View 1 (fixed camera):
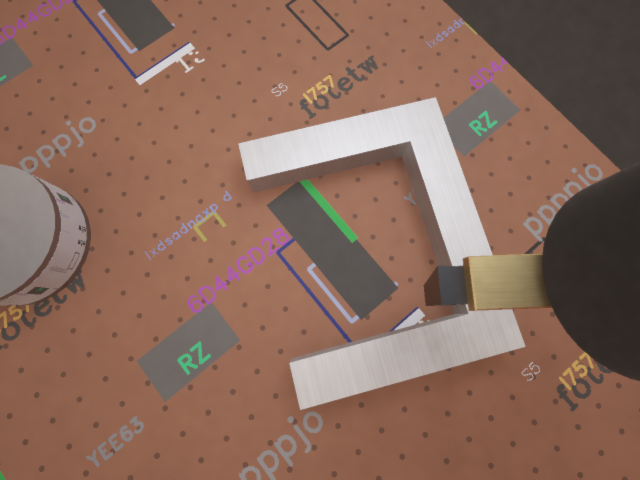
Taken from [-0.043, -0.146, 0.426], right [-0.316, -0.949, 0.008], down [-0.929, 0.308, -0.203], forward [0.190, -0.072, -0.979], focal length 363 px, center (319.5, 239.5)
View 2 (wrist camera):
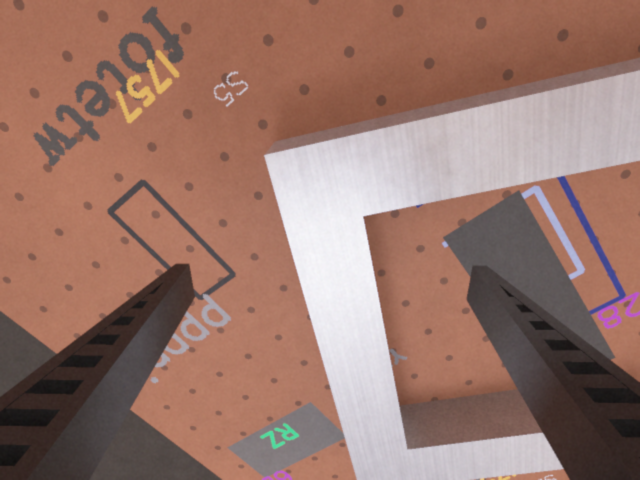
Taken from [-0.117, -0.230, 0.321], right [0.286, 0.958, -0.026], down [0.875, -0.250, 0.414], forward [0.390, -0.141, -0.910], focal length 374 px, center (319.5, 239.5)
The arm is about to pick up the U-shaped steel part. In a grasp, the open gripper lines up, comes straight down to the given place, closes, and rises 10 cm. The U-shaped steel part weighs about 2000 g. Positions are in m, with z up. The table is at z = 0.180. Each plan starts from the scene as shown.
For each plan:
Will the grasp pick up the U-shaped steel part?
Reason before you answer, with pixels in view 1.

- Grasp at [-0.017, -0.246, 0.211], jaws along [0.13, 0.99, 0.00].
Open fingertips: [396, 232] and [520, 209]
Their height above the table: 0.031 m
Way in: clear.
Between the pads: nothing. They close 0.007 m short of it.
Answer: No.

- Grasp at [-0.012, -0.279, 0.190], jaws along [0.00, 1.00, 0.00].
Open fingertips: [434, 224] and [540, 189]
Their height above the table: 0.010 m
Way in: a finger hits the U-shaped steel part at [438, 211].
Answer: No.
